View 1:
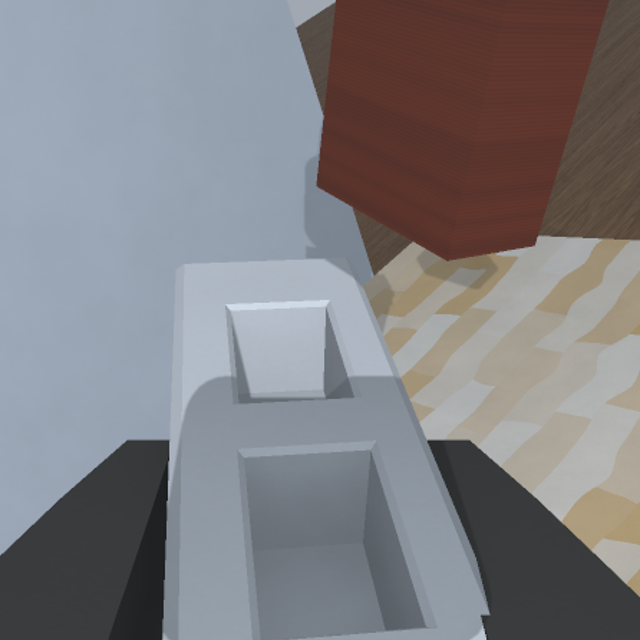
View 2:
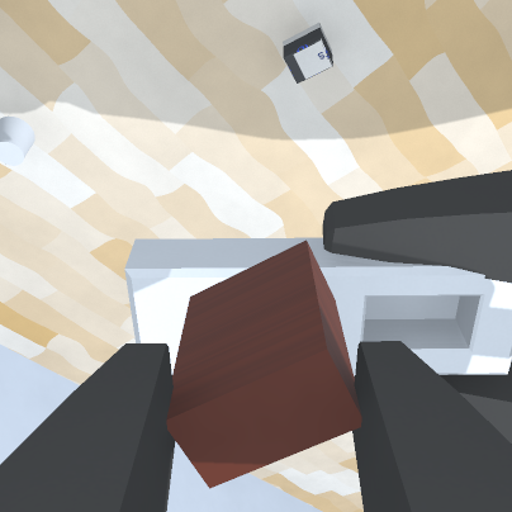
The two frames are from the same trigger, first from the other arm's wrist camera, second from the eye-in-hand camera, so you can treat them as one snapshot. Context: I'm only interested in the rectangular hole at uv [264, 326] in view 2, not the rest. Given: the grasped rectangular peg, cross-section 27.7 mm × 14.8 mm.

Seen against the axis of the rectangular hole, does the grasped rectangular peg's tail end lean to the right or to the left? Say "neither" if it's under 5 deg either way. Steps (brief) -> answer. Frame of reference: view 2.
Leading end at (262, 298)
30 mm back along its center line: (263, 365)
If it were straight, that would be at (263, 378)
The difference has a component of 0.2 px to the right
At about 5.58 px/mm, that's 0.2 / 5.58 = 0.0 mm
Its tail end leans asin(0.0 / 30) = 0° that way
So: neither
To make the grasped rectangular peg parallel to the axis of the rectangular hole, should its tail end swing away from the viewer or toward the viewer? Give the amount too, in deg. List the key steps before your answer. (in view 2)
If it were straight, the grasped rectangular peg would be seen about 28° from end-on
It's seen about 23° from end-on
Its tail end leans 28 - 23 = 5° toward the viewer, so its leading end points away from the viewer
So: away, 5 deg
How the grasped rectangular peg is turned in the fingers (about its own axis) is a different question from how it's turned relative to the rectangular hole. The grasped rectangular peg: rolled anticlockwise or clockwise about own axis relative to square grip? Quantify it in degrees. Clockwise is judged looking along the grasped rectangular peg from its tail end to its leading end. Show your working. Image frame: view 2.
Across its leading end, its midline runs from (207, 324) to (321, 270)
Square in the fingers, that would run from (198, 298) to (326, 297)
So it's rolled about 26° anticlockwise
So: anticlockwise, 26 deg
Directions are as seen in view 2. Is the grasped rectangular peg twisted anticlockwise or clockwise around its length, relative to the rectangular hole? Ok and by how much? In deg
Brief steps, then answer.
Across its leading end, its midline runs from (207, 324) to (321, 270)
Matched to the rectangular hole, that would run from (198, 298) to (326, 297)
So it's rolled about 26° anticlockwise
So: anticlockwise, 26 deg
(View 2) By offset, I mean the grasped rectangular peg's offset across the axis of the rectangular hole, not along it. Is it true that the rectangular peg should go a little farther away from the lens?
Yes
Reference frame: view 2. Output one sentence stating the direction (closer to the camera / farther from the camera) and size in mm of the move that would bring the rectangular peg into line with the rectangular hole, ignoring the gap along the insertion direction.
Move it 17.8 mm farther from the camera.
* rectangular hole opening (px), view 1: (287, 346)
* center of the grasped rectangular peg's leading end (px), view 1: (420, 214)
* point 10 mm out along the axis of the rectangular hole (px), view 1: (286, 280)
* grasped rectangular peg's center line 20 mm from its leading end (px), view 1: (454, 37)
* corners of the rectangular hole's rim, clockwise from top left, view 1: (230, 306), (326, 302), (355, 394), (238, 400)
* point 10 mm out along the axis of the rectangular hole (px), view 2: (264, 347)
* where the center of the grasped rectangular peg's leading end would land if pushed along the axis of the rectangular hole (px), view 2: (262, 261)
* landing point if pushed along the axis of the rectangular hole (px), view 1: (406, 339)
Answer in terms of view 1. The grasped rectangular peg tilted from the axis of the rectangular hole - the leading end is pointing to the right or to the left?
left
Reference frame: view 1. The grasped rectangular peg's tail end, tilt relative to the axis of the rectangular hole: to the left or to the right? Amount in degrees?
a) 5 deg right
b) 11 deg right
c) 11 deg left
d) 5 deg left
a
